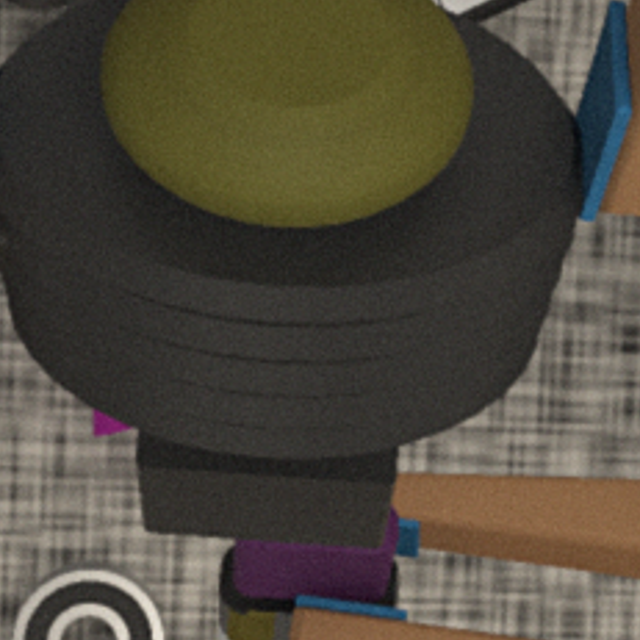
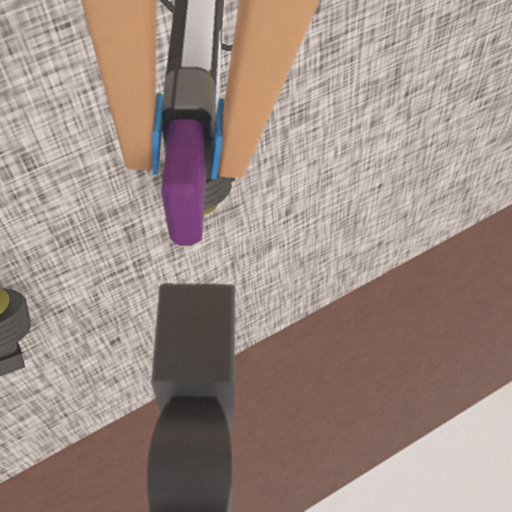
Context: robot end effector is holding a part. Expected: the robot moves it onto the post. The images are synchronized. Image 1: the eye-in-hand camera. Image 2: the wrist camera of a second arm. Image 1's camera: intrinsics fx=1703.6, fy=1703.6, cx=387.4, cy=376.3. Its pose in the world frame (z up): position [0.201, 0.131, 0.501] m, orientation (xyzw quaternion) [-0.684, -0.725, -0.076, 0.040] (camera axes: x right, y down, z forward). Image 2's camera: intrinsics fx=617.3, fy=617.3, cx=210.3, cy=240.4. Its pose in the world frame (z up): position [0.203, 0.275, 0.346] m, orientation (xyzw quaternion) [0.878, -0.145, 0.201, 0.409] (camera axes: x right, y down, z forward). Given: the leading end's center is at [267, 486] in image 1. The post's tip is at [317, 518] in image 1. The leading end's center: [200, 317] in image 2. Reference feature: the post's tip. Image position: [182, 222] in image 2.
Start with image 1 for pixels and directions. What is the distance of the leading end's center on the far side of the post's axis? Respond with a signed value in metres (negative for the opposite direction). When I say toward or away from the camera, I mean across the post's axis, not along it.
-0.0053
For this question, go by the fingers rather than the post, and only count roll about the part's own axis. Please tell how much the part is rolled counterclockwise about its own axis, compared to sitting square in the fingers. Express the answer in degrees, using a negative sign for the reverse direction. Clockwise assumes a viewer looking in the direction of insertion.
-1
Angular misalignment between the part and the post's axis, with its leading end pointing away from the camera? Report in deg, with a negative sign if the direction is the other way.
1
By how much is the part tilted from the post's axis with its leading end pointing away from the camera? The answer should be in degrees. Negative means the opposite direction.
1
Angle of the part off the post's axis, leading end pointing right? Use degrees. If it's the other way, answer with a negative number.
0
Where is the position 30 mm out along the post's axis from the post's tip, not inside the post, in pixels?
[329, 427]
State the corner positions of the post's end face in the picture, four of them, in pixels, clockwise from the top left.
[249, 500], [386, 508], [386, 536], [247, 528]
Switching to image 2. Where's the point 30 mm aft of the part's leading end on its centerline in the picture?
[194, 449]
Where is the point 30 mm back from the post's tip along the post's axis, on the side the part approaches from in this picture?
[172, 337]
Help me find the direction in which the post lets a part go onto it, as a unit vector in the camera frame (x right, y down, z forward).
[0.04, -0.83, 0.55]
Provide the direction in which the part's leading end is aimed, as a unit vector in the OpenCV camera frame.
[0.03, -0.83, 0.55]
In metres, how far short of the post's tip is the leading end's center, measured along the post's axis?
0.0213 m
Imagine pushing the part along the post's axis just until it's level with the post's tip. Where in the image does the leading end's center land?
[204, 240]
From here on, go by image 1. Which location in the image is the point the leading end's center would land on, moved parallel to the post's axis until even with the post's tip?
[263, 547]
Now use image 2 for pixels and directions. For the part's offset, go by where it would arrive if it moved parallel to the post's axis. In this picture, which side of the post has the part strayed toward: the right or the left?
It has strayed toward the right.
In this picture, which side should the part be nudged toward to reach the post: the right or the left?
It should be nudged toward the left.
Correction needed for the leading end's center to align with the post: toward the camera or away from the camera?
Toward
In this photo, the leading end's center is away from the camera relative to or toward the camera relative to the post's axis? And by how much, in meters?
Away, 0.0071 m
